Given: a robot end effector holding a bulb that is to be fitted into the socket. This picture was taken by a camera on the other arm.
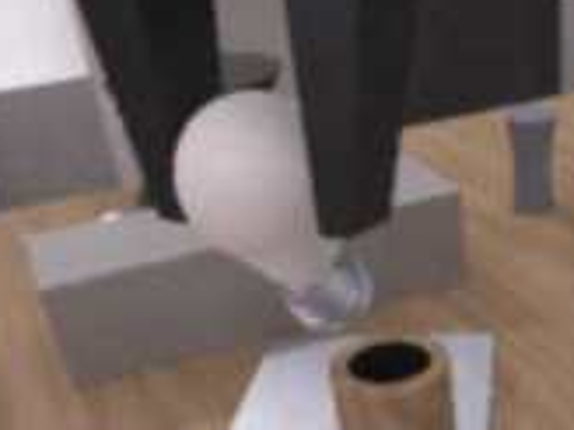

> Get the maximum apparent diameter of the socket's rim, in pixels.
85 px
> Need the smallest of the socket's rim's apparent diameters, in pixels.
42 px
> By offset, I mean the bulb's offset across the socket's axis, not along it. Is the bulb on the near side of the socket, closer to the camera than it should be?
No
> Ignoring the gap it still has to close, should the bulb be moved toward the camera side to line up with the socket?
Yes
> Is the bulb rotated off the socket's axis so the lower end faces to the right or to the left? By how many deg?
Right, 14.6°
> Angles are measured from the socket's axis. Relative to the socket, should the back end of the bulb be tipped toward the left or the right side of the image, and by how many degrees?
Toward the right side, 14.6 degrees
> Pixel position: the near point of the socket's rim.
(393, 383)
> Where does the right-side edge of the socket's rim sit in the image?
(431, 356)
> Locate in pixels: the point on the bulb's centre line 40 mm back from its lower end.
(246, 157)
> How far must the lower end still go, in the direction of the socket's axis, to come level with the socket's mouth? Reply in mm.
10.9 mm
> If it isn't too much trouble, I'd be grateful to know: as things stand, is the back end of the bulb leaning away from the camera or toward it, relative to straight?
Toward
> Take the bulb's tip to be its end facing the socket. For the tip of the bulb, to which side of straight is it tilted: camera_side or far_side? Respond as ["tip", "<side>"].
["tip", "far_side"]
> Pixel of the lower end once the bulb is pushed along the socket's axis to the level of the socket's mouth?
(341, 345)
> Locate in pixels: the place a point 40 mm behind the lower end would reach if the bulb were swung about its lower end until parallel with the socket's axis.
(300, 92)
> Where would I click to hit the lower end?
(333, 298)
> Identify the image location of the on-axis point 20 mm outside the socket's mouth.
(378, 270)
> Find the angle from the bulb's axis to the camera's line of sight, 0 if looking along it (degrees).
41.8°
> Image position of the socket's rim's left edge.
(346, 367)
